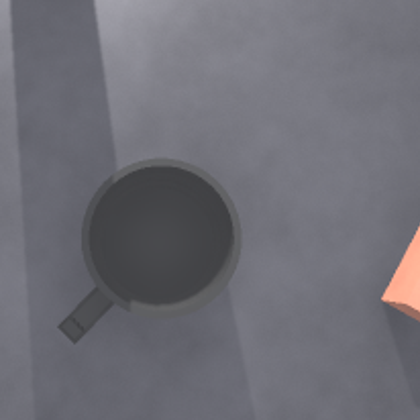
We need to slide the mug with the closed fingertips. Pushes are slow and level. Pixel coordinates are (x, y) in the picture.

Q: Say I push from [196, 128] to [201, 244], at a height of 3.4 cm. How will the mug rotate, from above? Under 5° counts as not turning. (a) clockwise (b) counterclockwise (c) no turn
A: a
